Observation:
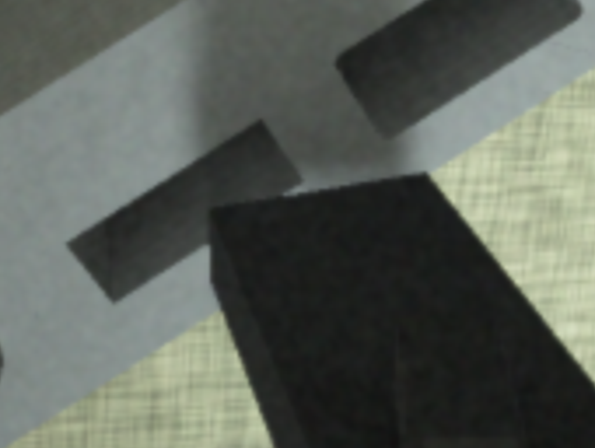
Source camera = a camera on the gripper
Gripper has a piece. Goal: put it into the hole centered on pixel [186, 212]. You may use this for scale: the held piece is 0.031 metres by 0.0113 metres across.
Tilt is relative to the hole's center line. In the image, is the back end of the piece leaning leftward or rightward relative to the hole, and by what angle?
Rightward, 4°
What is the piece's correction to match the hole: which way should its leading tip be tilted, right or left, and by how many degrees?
Right, 4 degrees
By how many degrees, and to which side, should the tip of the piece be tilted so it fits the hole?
4° to the right
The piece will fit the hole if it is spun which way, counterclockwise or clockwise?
counterclockwise
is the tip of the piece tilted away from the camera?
no
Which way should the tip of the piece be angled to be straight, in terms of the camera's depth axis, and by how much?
Away from the camera, 5°
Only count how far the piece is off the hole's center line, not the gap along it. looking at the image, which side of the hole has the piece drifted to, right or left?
right
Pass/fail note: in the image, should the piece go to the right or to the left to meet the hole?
To the left
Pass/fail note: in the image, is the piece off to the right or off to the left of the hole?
Off to the right
